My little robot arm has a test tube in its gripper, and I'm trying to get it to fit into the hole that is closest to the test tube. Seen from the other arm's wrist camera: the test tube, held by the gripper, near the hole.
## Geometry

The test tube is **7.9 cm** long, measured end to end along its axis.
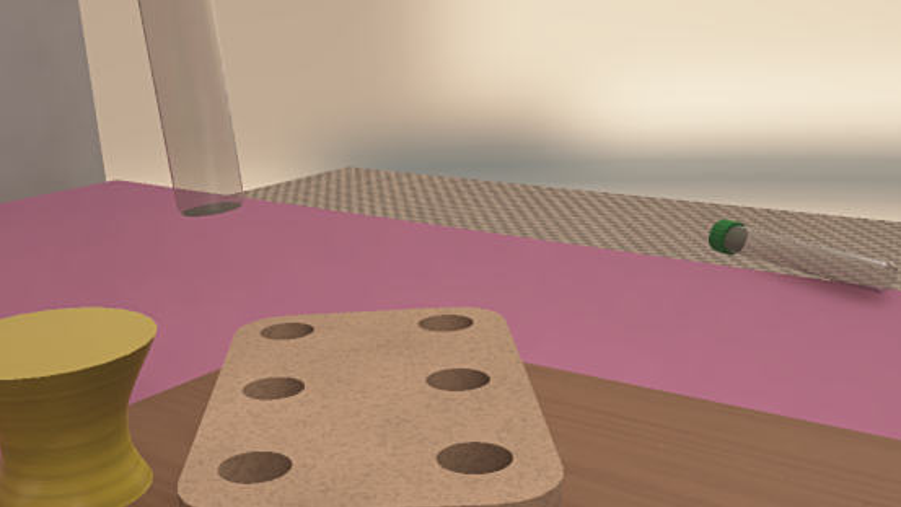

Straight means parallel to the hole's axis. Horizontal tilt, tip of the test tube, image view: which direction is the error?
Right

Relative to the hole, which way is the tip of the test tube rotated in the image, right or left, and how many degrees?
Right, 4 degrees

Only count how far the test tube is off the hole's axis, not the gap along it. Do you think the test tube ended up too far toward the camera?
No

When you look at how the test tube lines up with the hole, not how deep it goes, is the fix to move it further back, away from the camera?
No

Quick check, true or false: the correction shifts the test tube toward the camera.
True

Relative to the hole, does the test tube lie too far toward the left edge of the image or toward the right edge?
It lies too far toward the left edge.

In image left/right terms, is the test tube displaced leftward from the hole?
Yes
